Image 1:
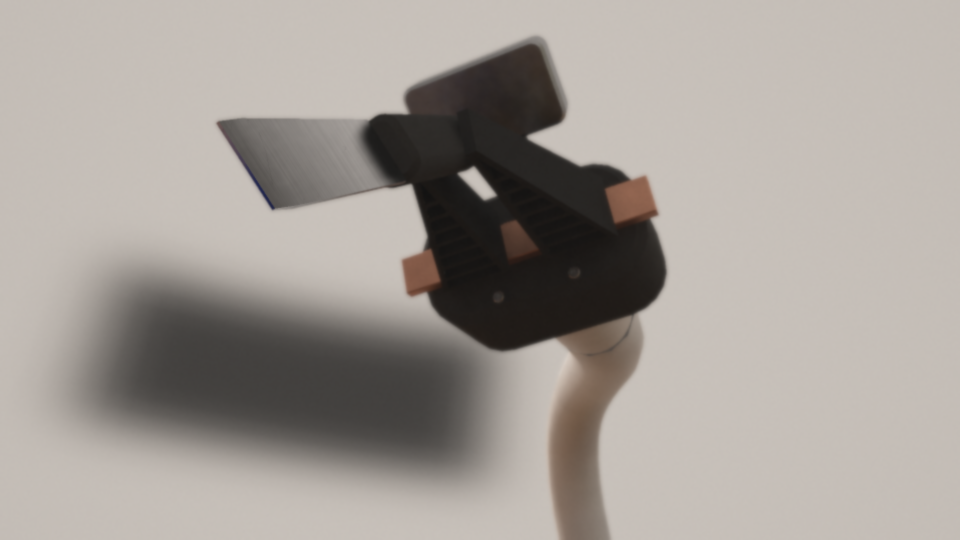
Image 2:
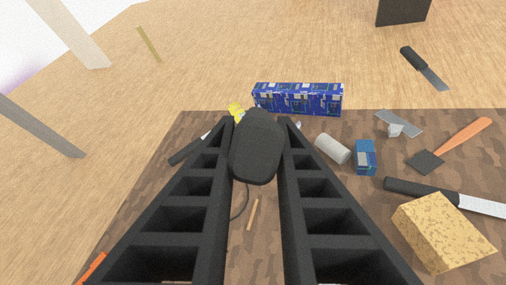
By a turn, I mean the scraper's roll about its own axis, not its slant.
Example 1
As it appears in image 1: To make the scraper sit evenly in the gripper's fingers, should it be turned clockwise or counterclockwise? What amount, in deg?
13° clockwise
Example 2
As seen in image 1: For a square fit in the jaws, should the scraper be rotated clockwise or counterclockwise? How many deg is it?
13° clockwise
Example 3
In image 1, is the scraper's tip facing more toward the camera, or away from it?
toward
